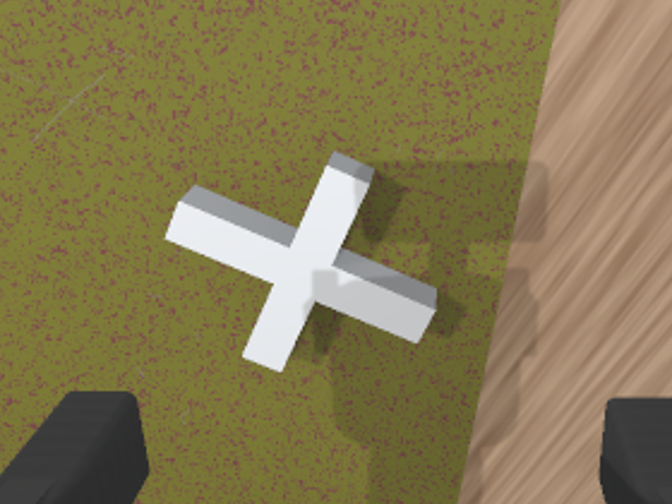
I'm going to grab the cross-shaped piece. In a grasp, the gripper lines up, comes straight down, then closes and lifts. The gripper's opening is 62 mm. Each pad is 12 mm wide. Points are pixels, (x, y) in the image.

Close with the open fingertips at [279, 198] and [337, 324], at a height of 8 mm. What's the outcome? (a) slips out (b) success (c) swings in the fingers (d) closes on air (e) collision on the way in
b
